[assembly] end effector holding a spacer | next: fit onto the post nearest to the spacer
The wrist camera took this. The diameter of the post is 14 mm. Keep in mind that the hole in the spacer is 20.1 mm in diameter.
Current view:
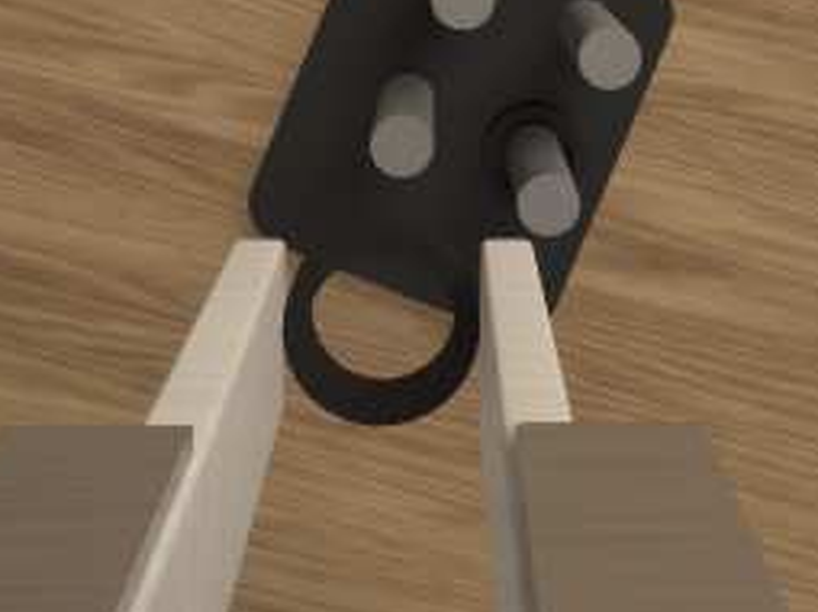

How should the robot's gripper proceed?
It's lined up and straight, so slide it straight on.
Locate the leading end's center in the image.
(383, 308)
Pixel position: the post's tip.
(401, 145)
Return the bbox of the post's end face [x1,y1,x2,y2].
[370, 114, 433, 177]
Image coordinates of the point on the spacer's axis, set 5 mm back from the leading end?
(382, 324)
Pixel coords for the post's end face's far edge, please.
(398, 177)
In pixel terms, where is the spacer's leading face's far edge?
(373, 402)
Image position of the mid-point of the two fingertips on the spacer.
(382, 320)
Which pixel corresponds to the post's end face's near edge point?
(405, 114)
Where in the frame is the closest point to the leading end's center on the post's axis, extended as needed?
(383, 321)
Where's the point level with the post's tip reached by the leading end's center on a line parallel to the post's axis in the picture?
(402, 137)
